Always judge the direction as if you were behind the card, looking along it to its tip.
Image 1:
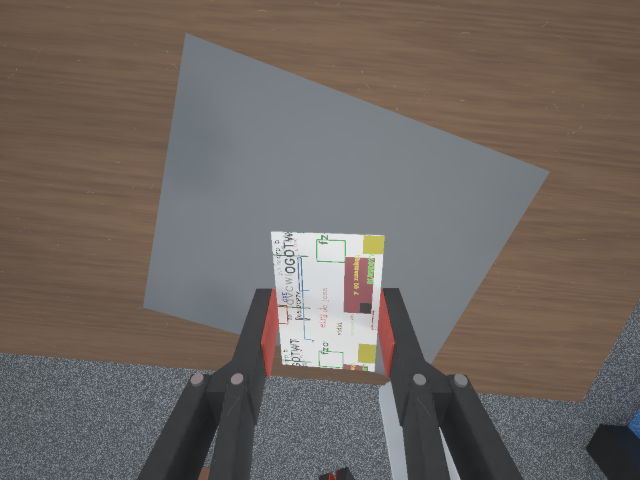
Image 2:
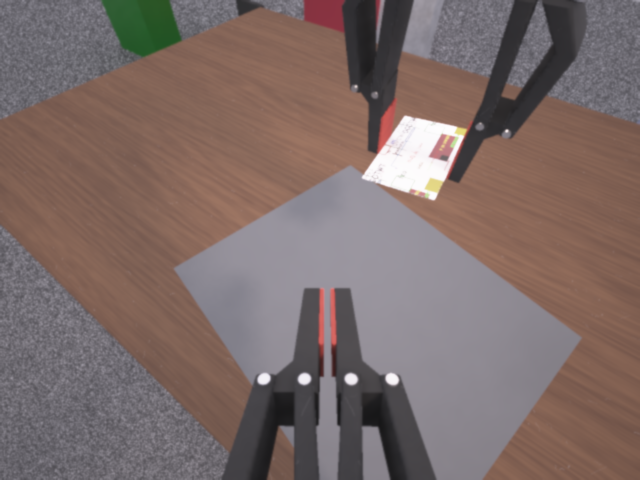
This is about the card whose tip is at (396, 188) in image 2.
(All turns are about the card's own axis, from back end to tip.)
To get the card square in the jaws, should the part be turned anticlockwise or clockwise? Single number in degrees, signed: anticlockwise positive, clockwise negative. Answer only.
6

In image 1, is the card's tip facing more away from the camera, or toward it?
Away
